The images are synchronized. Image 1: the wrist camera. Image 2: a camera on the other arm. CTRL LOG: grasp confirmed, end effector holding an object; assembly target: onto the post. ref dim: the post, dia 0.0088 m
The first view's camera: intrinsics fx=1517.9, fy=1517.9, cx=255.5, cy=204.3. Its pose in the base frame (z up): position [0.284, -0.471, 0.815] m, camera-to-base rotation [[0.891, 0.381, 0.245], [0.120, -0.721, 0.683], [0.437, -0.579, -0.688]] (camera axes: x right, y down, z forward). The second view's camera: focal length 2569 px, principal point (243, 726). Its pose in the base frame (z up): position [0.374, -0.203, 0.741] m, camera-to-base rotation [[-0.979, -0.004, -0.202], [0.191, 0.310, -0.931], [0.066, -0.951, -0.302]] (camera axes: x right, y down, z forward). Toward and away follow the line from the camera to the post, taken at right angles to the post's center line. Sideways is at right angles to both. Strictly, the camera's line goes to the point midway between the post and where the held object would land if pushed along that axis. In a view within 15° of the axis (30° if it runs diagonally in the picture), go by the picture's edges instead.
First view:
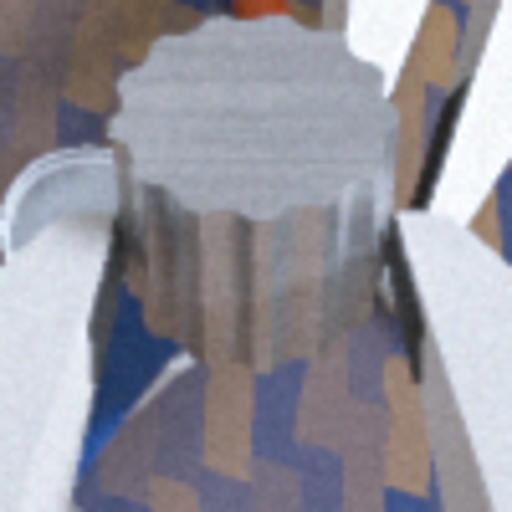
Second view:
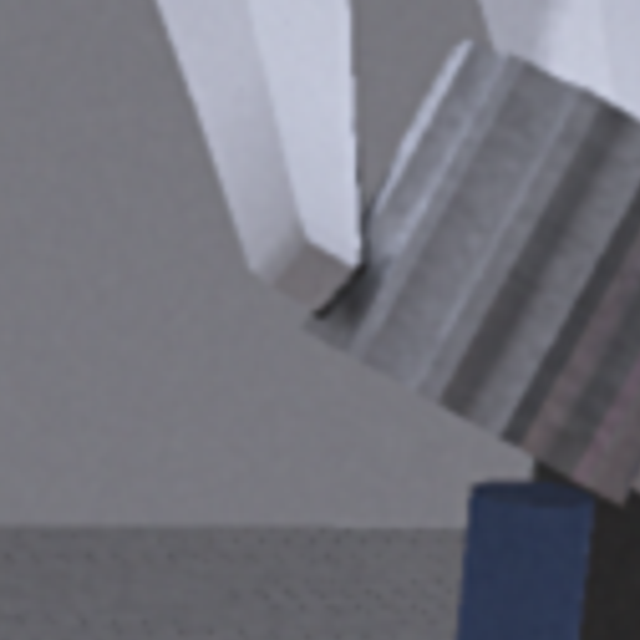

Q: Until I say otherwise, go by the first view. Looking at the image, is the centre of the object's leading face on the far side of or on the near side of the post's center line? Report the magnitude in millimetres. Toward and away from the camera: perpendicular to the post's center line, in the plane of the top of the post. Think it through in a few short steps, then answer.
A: The first view: lower end at (254, 266), post at (173, 286)
The second view: lower end at (461, 417), post at (531, 493)
Let g be the gap along the axis, d the offset away from the first view's camera, and s the offset to the right in the first view
s ≈ 5.2 mm
In the first view it looks 6.3 mm out along the axis: 0.67 g + 0.74 d - 0.02 s = 6.3
In the second view it looks 4.8 mm out along the axis: 0.98 g - 0.21 d + 0.01 s = 4.8
Solving: g = 5.6 mm, d = 3.6 mm
=> Far side, 3.6 mm
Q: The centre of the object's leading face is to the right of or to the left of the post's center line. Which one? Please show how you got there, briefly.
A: Lower end at (254, 266), post at (173, 286)
Gap along the axis ≈ 5.6 mm
Pushed straight on, it lands at (230, 297)
Its miss has a component of 51.7 px right
Scale that way ≈ 9.95 px/mm
Offset = 51.7 / 9.95 = 5.2 mm
=> Right
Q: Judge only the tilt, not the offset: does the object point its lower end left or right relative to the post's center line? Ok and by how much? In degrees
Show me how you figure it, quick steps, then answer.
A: Lower end at (254, 266)
20 mm back along its center line: (254, 125)
If it were straight, that would be at (352, 143)
The difference has a component of 88.2 px left
At about 11.2 px/mm, that's 88.2 / 11.2 = 7.9 mm
Its back end leans asin(7.9 / 20) = 23° that way, so its lower end points right
=> Right, 23 degrees
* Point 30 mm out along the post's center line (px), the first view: (313, 97)
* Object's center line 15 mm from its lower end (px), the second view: (569, 224)
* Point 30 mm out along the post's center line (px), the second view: (576, 59)
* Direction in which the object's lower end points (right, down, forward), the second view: [-0.48, 0.87, 0.14]
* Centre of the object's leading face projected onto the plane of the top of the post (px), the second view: (454, 496)
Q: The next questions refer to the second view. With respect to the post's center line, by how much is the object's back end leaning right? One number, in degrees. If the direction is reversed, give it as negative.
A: +24
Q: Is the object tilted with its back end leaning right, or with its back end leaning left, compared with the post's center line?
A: Right
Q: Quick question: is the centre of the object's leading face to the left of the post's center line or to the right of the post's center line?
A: Left
